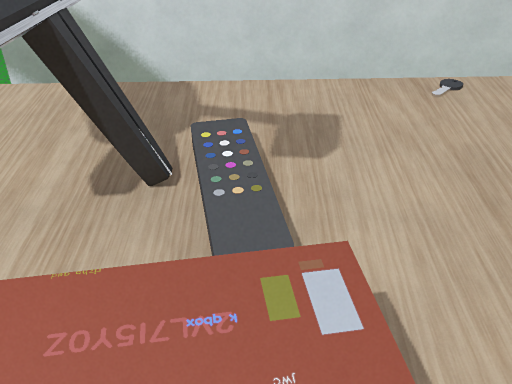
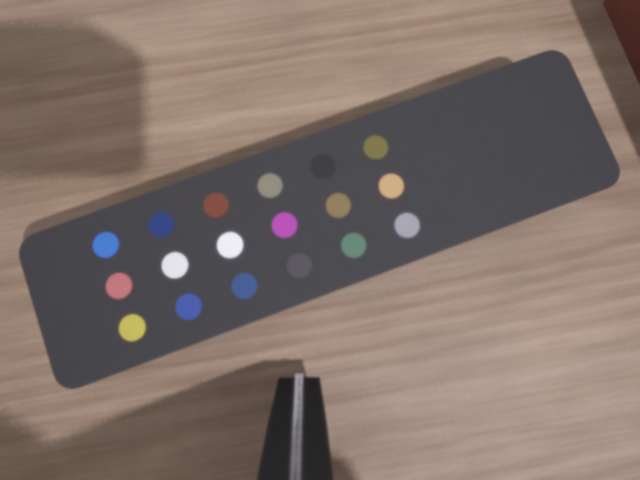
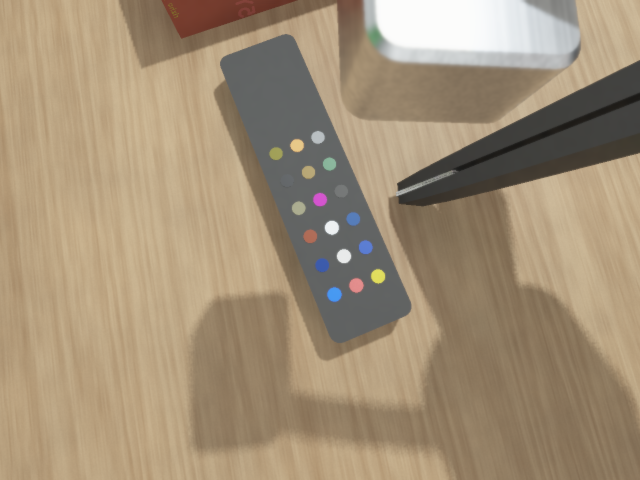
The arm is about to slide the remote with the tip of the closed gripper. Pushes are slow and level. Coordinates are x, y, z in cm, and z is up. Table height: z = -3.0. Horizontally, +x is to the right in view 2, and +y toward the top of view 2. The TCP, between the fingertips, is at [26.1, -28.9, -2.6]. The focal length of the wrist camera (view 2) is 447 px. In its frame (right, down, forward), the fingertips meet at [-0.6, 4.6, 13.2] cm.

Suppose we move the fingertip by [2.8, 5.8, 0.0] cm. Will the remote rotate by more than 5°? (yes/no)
yes

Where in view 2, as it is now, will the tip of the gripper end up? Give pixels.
[391, 202]

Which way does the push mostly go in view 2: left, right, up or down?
up

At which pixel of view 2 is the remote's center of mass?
[324, 216]
